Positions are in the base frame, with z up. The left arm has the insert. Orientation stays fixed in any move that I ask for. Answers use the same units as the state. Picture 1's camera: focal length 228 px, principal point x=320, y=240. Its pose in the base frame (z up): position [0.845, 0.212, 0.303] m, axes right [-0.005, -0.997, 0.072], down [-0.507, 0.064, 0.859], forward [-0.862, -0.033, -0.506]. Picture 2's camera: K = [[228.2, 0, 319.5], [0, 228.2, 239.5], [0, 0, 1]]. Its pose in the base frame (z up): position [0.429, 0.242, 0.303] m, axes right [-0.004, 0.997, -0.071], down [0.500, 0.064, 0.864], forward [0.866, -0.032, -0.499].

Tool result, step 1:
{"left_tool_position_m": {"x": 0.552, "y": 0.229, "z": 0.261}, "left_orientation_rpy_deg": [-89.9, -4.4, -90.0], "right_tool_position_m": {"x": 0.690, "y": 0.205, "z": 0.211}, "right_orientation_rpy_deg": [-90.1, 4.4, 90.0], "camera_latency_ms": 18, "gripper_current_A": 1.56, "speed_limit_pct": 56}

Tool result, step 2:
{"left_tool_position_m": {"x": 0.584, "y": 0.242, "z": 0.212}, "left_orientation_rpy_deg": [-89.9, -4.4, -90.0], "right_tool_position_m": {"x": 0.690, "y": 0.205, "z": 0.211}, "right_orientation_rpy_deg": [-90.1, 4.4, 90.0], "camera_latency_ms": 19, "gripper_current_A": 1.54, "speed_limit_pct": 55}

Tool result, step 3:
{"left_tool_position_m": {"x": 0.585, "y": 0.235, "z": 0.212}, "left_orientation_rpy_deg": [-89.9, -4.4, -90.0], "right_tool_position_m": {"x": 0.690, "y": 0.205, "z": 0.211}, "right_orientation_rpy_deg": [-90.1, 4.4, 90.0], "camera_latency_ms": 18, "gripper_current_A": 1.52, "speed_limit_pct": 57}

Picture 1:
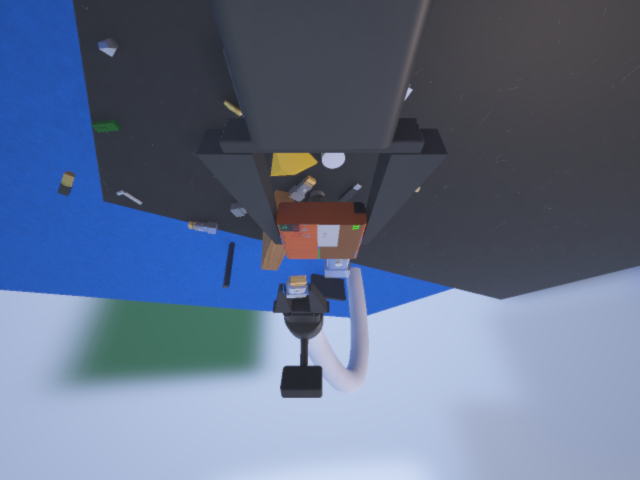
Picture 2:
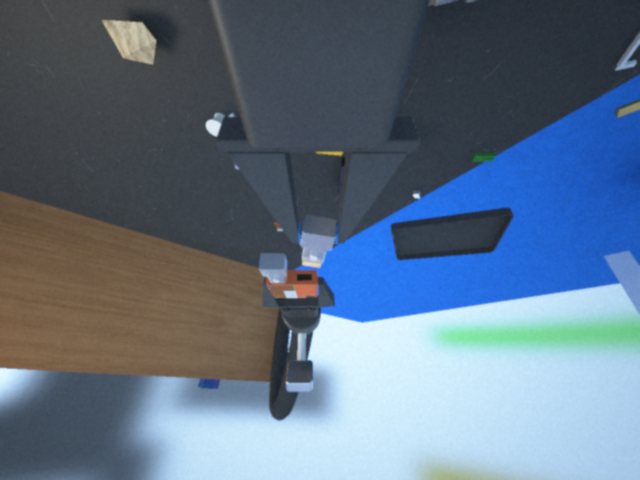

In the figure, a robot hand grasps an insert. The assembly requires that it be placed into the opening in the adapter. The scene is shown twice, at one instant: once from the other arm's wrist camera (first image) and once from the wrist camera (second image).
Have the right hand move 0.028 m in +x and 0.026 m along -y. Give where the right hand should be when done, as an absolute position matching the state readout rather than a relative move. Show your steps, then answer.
Now at {"x": 0.690, "y": 0.205, "z": 0.211}
Move by {"x": 0.028, "y": -0.026, "z": 0.000}
x: 0.690 + 0.028 = 0.718
y: 0.205 - 0.026 = 0.179
z: 0.211 + 0.000 = 0.211
So: {"x": 0.718, "y": 0.179, "z": 0.211}
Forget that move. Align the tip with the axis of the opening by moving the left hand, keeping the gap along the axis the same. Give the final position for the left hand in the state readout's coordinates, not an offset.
{"x": 0.585, "y": 0.225, "z": 0.206}
